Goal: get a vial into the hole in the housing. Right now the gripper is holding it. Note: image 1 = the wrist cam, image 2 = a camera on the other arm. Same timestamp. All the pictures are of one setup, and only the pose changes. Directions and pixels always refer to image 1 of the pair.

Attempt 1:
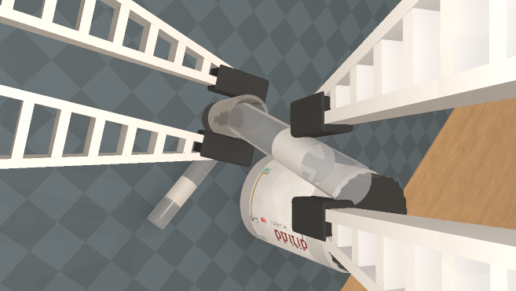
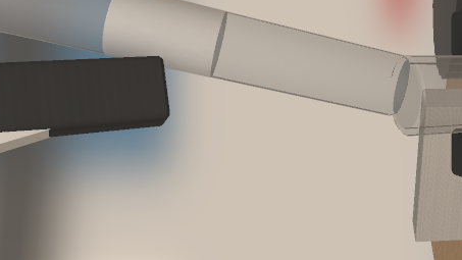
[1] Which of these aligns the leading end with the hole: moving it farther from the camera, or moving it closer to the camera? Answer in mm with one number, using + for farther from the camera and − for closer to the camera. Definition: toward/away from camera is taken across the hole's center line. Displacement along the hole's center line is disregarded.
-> 4
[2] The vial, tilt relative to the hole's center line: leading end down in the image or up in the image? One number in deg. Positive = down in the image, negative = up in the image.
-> -18
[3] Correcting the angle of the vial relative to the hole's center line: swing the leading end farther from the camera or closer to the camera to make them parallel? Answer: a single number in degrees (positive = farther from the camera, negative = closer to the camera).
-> 7

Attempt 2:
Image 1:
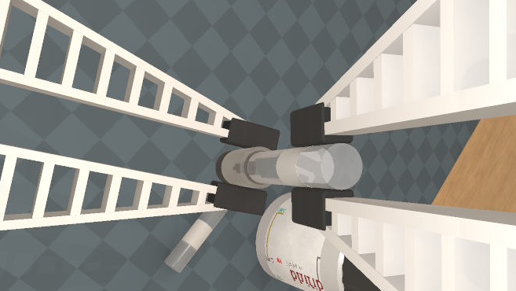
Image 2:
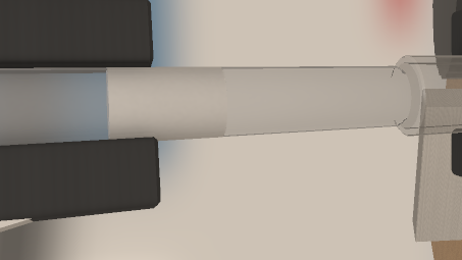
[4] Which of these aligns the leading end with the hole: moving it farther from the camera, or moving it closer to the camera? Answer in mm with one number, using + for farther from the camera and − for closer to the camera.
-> 0
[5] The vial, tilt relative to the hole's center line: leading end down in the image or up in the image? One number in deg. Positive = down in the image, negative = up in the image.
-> 0
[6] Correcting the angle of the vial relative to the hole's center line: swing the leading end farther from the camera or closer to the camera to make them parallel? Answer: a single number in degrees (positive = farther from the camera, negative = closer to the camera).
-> 0

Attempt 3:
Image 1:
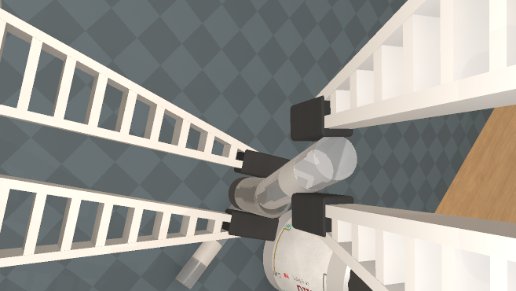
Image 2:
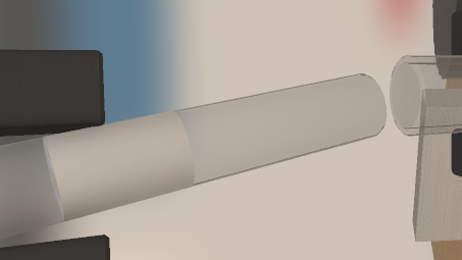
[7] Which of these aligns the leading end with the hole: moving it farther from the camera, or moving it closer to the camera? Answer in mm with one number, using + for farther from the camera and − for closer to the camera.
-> 5
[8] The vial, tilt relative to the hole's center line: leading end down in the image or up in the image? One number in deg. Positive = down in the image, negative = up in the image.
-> 10
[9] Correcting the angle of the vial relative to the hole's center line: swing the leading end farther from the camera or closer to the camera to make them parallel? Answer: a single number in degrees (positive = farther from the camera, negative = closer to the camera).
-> -6

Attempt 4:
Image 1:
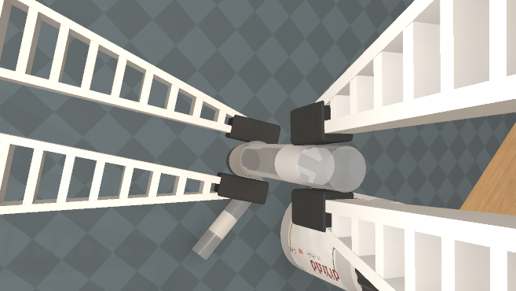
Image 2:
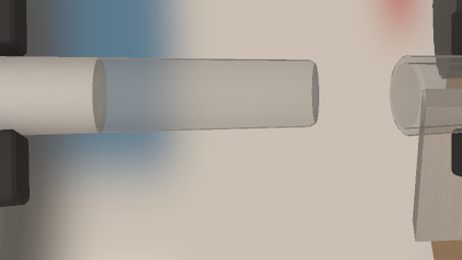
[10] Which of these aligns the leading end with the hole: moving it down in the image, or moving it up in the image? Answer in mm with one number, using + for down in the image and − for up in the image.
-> 0
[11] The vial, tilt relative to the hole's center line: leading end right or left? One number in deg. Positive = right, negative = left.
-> -10
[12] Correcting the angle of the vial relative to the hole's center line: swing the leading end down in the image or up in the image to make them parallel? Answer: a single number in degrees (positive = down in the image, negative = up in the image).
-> 3
